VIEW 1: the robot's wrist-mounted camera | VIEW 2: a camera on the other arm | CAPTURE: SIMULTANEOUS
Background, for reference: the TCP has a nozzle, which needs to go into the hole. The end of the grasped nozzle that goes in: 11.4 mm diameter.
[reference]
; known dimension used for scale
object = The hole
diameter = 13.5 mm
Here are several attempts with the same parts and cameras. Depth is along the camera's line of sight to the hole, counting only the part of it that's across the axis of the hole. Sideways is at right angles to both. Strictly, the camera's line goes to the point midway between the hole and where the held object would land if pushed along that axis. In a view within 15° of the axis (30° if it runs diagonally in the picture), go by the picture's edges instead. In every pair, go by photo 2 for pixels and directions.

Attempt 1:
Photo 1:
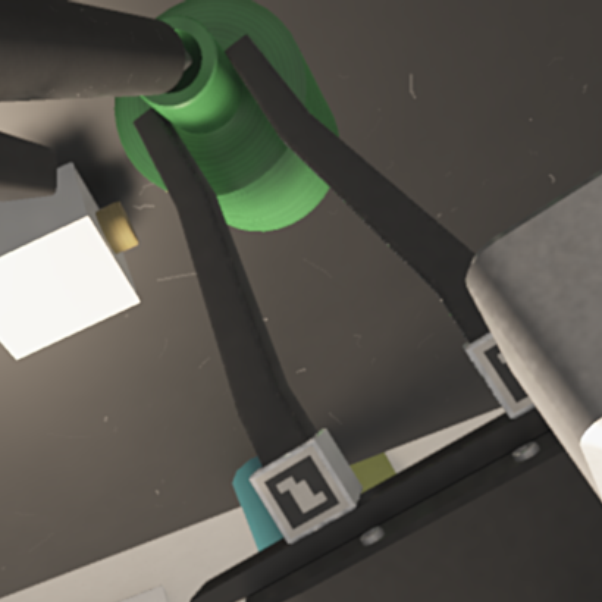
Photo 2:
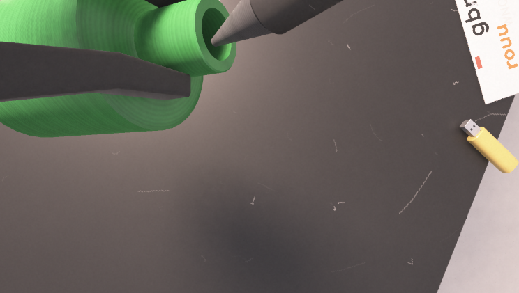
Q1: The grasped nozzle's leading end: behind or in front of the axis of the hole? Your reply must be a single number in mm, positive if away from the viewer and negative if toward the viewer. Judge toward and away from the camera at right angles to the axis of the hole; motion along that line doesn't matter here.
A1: -3

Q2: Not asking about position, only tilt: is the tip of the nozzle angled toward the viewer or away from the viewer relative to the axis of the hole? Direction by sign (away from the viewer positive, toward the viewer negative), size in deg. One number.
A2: 11

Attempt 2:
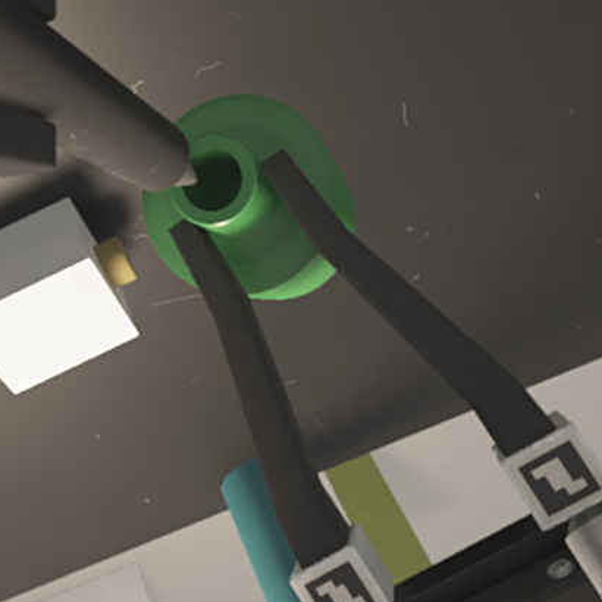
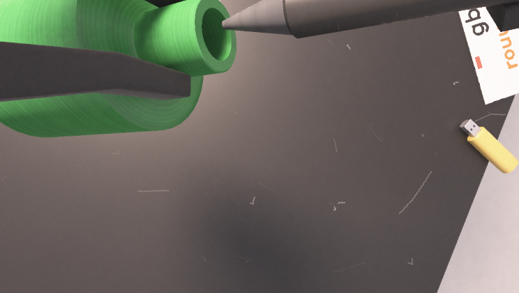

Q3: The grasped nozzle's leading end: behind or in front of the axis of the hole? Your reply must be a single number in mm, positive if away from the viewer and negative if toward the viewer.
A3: 4

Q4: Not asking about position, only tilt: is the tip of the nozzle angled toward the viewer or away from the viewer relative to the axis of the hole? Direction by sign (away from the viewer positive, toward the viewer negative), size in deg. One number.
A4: -4

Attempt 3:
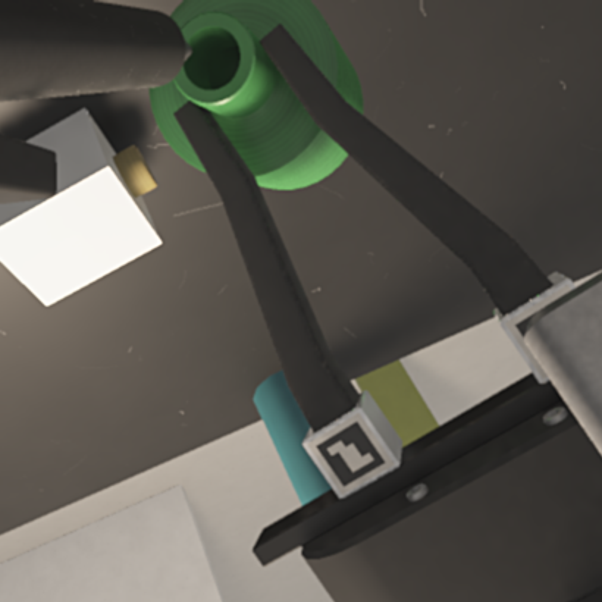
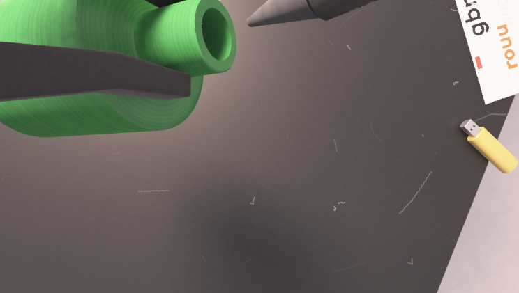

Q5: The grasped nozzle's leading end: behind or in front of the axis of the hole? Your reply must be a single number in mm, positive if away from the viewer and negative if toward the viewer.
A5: 2

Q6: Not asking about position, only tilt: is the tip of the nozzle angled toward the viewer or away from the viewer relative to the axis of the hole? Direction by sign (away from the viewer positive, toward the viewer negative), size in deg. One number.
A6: 6

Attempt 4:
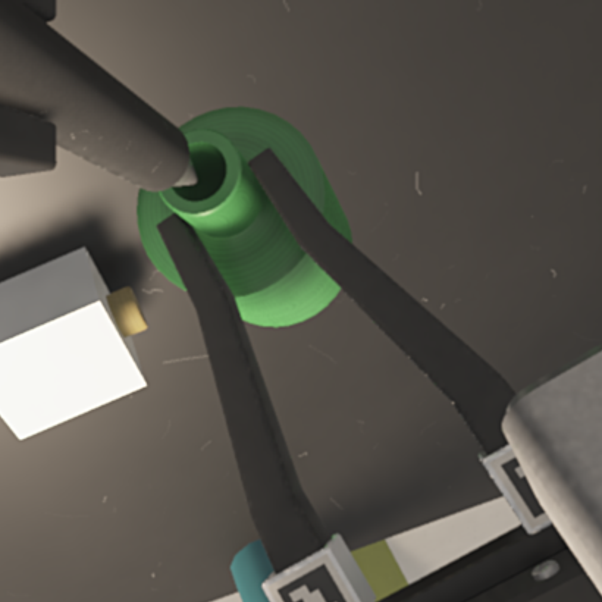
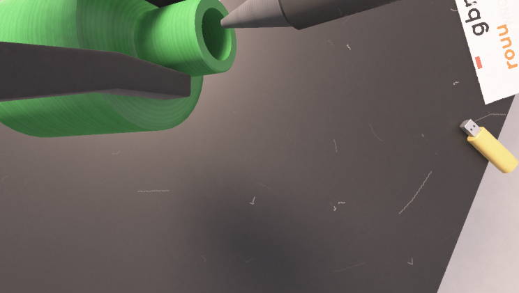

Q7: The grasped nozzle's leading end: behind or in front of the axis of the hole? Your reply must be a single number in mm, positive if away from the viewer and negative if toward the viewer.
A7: -2

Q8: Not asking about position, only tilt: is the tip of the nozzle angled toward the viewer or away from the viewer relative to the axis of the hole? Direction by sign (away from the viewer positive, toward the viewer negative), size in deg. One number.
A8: 3
